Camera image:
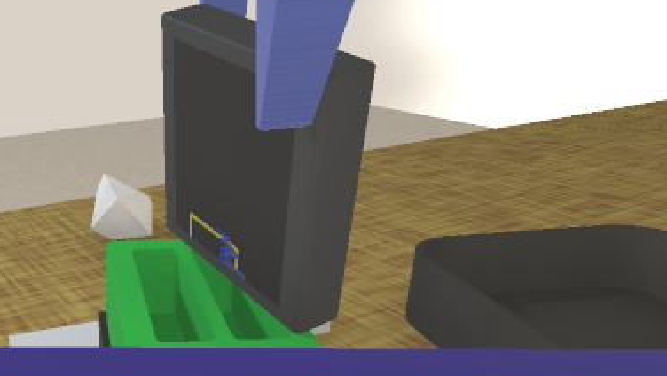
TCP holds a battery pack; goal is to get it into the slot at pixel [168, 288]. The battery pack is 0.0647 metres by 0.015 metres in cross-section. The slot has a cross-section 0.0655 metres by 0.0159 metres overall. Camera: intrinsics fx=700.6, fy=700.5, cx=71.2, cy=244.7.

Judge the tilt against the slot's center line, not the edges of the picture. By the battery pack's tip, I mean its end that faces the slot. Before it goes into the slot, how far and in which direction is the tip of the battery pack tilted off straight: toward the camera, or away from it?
13° away from the camera
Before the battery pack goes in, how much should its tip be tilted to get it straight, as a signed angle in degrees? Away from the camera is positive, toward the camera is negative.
-13°
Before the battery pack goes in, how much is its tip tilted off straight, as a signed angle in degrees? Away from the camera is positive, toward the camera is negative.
+13°
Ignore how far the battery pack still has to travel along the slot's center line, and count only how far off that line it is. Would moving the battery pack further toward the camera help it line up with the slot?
Yes
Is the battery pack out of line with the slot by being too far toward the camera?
No
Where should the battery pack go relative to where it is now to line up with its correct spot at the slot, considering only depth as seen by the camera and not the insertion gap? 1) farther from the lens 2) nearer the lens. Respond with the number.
2
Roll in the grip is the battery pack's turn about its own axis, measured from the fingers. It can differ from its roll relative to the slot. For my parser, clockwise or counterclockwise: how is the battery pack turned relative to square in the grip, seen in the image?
counterclockwise
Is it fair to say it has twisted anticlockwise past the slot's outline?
Yes
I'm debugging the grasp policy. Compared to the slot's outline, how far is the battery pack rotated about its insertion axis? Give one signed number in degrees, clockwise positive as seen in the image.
-24°
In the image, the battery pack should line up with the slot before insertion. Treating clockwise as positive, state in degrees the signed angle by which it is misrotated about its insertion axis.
-24°
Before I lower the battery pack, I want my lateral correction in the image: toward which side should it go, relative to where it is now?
The left.
